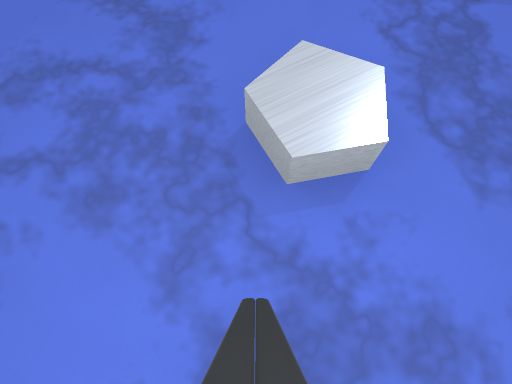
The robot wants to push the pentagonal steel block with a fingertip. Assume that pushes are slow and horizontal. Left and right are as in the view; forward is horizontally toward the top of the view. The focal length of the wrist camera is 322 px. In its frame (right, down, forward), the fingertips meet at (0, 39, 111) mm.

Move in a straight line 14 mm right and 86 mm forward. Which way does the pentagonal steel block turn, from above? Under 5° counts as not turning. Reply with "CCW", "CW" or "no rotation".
CW
